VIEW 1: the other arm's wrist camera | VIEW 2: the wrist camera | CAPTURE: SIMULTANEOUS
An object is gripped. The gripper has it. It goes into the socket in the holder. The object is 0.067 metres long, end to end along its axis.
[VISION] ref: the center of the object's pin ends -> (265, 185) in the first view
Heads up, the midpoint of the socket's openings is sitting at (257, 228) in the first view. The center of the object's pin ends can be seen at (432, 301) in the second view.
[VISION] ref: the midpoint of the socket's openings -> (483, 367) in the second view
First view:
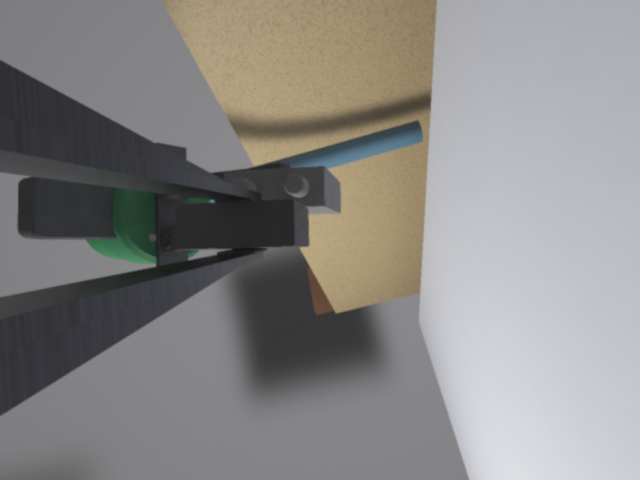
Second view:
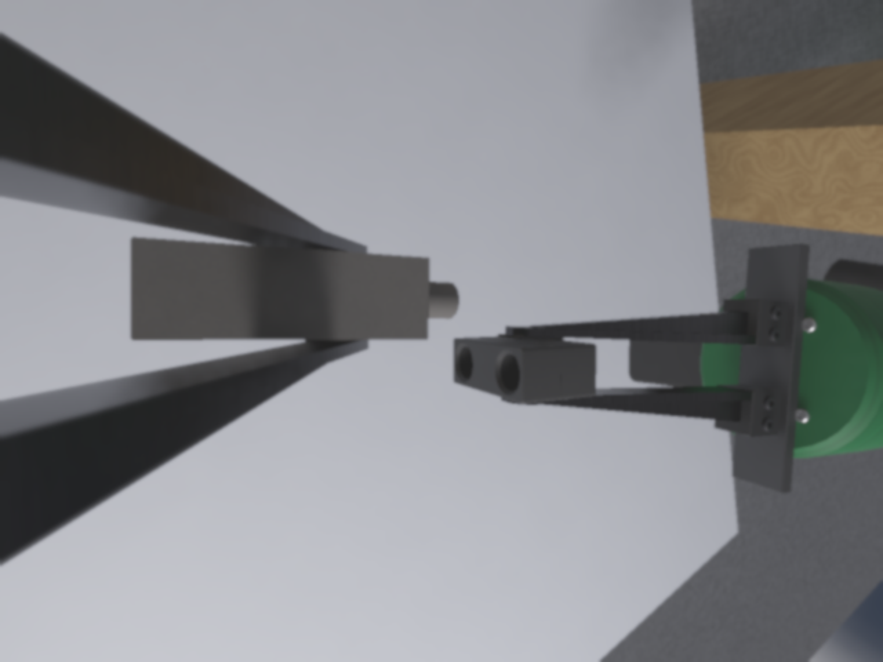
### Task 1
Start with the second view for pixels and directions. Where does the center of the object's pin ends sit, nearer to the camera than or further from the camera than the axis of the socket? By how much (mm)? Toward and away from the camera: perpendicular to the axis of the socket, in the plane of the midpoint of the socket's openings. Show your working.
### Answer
The second view: tip at (432, 301), socket at (483, 367)
The first view: tip at (265, 185), socket at (257, 228)
Let g be the gap along the axis, d the offset away from the second view's camera, and s the offset downward in the second view
s ≈ -18.7 mm
In the second view it looks 12.0 mm out along the axis: 0.86 g + 0.51 d + 0.04 s = 12.0
In the first view it looks 0.3 mm out along the axis: 0.31 g + 0.94 d + 0.1 s = 0.3
Solving: g = 16.7 mm, d = -3.2 mm
Answer: nearer, 3.2 mm
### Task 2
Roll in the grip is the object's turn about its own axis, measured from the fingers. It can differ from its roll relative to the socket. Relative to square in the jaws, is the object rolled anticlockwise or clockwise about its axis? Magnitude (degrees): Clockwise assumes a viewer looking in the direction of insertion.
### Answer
anticlockwise, 1 degree
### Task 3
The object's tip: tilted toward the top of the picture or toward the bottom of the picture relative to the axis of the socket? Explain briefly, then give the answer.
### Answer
Tip at (432, 301)
50 mm back along its center line: (228, 294)
If it were straight, that would be at (228, 302)
The difference has a component of 8.8 px toward the top of the picture
At about 4.48 px/mm, that's 8.8 / 4.48 = 2.0 mm
Its rear end leans asin(2.0 / 50) = 2° that way, so its tip points toward the bottom of the picture
Answer: down
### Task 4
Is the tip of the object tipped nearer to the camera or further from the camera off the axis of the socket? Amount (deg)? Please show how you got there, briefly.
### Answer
If it were straight, the object would be seen about 65° from end-on
It's seen about 66° from end-on
Its rear end leans 66 - 65 = 1° further from the camera, so its tip points nearer to the camera
Answer: nearer, 1 degree
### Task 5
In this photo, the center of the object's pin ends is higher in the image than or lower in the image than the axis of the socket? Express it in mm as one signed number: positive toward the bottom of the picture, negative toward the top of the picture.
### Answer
-18.7
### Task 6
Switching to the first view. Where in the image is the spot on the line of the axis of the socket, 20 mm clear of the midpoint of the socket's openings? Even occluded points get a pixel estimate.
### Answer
(272, 231)
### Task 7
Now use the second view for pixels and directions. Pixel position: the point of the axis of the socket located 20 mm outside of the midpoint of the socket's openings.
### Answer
(418, 372)
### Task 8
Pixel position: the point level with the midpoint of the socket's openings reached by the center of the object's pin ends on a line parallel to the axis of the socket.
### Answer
(486, 300)
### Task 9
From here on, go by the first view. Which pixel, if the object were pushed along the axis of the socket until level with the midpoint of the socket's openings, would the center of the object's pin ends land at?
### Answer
(252, 178)
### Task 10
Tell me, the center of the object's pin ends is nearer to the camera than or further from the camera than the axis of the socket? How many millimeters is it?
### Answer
further, 8.6 mm
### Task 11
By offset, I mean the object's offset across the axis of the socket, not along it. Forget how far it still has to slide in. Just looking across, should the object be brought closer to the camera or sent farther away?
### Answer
closer
